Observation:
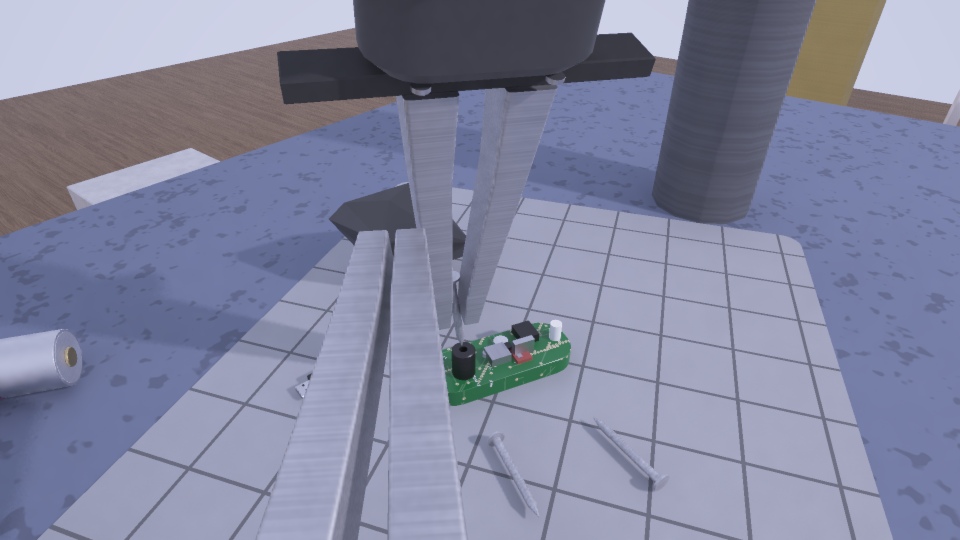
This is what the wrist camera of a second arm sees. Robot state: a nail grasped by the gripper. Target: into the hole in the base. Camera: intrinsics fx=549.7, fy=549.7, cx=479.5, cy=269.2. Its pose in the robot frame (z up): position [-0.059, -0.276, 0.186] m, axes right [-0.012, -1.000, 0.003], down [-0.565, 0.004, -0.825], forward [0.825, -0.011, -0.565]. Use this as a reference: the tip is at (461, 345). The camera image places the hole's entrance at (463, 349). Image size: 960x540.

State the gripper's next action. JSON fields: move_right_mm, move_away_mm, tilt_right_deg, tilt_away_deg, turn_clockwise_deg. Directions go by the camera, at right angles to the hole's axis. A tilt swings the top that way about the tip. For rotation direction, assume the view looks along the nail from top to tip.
{"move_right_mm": 0.7, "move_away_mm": 1.1, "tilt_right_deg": 6, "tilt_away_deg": 2, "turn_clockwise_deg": 0}
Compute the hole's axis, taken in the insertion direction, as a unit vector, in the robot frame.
[0.00, 0.00, -1.00]
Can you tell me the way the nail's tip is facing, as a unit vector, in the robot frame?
[0.04, -0.10, -0.99]
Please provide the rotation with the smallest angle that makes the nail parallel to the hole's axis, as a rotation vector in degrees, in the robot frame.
[6, 2, 0]
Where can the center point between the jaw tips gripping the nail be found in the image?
(454, 314)
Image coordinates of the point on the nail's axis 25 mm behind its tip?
(454, 300)
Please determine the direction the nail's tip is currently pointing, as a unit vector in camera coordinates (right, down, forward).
[0.10, 0.80, 0.59]
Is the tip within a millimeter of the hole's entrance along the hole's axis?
no
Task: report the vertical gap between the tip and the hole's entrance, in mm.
3.5 mm
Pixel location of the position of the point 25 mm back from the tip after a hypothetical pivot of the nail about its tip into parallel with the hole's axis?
(460, 298)
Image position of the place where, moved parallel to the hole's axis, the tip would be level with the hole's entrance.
(461, 351)
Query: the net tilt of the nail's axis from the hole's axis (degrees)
6°
